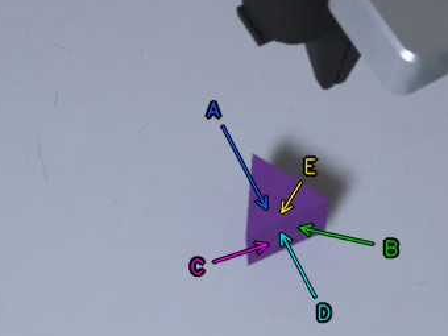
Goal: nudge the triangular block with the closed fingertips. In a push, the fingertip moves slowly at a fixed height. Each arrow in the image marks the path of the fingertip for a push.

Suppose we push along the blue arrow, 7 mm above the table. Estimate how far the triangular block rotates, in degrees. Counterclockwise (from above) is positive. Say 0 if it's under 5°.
0
